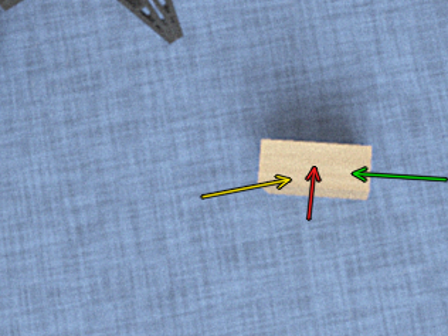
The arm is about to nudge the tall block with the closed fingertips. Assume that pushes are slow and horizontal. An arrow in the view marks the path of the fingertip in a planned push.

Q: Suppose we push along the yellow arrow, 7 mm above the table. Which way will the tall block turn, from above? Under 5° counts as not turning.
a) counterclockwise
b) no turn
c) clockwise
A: b
